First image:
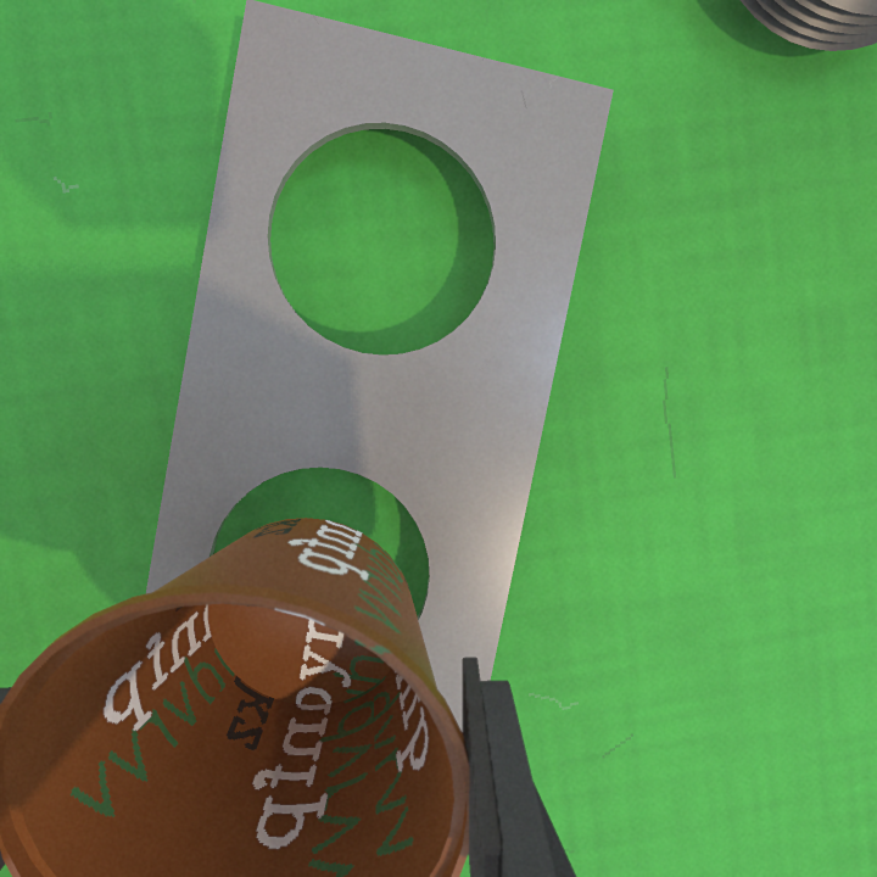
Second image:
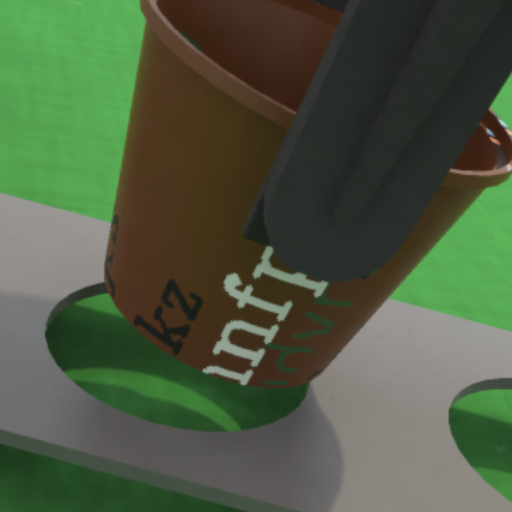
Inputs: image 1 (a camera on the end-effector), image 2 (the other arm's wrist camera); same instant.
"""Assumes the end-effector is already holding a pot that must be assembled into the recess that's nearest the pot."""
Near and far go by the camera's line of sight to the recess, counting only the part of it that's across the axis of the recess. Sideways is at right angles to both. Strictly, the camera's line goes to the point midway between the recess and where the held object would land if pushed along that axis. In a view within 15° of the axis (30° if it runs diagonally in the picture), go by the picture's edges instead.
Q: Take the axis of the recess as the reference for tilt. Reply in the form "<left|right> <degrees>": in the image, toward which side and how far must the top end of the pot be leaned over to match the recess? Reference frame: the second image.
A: left 10
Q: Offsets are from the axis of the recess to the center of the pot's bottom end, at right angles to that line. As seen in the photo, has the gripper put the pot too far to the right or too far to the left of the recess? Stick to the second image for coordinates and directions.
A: It has put it too far to the right.
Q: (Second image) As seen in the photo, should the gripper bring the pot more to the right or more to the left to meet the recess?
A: It should bring it more to the left.
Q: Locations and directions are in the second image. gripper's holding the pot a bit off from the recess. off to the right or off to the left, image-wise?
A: to the right
